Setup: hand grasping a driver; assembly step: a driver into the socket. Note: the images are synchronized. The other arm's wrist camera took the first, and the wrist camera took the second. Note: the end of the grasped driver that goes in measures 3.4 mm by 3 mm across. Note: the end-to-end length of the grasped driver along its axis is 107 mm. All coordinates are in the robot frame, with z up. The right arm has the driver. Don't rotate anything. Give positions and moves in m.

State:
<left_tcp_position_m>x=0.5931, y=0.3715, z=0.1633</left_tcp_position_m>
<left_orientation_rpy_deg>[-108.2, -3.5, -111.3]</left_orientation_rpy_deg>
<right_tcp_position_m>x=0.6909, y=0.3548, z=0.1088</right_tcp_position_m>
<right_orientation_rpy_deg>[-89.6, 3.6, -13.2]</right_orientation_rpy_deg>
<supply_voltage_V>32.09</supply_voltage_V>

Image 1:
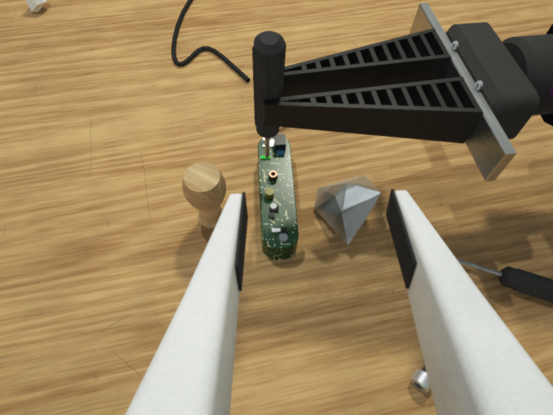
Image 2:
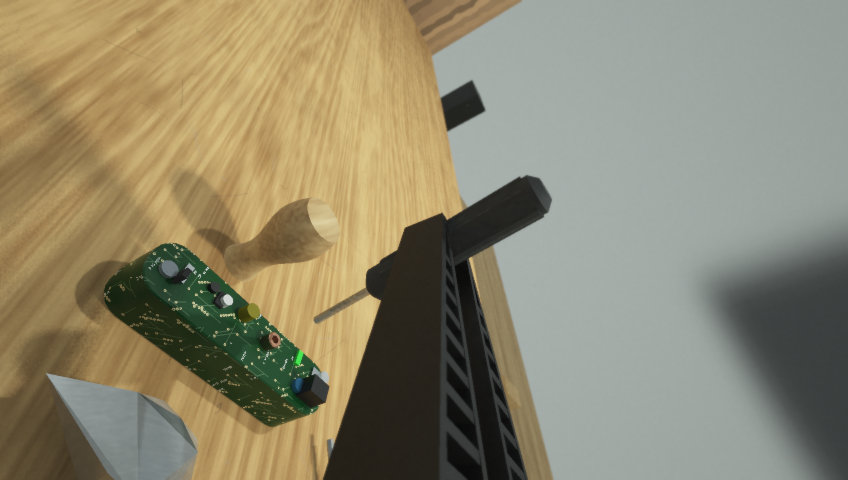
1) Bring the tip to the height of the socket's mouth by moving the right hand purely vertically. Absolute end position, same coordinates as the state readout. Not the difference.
x=0.6909, y=0.3548, z=0.0902
